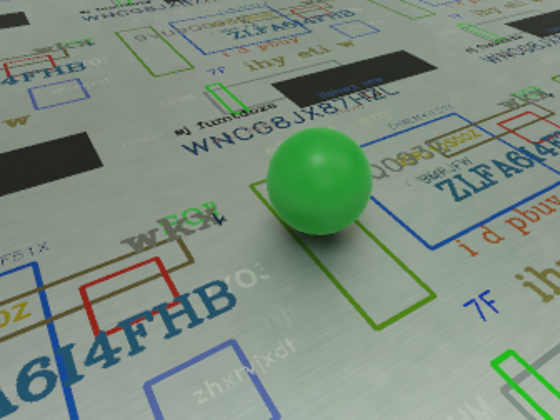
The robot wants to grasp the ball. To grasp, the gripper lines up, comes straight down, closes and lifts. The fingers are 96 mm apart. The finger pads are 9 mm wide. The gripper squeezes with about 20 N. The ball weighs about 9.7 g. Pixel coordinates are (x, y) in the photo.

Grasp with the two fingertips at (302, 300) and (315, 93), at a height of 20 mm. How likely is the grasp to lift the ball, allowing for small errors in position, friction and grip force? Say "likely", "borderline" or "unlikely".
borderline
